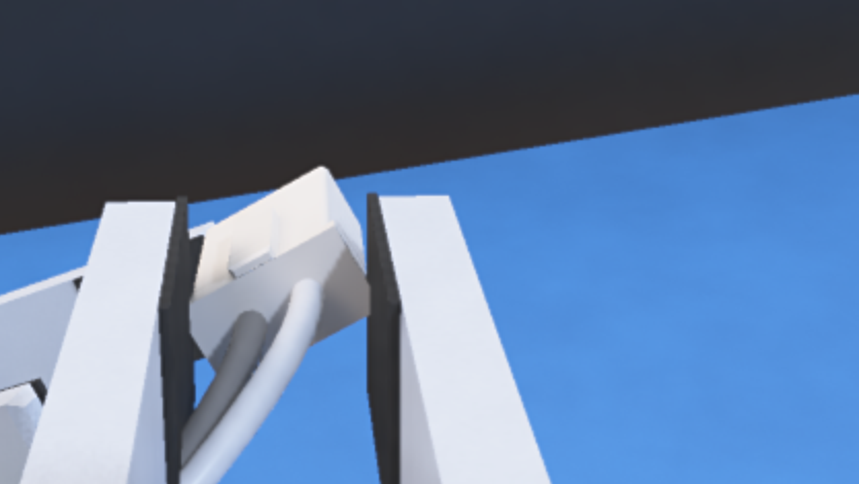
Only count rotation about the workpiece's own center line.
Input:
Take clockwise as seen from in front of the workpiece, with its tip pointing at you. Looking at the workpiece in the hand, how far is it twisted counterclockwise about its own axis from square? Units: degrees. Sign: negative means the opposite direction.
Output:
-29
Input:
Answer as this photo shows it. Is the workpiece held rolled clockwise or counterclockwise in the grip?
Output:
Counterclockwise
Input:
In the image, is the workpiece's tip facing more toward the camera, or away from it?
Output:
Away
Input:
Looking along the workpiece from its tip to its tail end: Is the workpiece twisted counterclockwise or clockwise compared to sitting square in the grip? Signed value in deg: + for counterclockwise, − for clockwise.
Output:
-29
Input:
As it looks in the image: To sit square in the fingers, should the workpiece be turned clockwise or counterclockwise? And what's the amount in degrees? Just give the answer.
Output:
29 deg clockwise
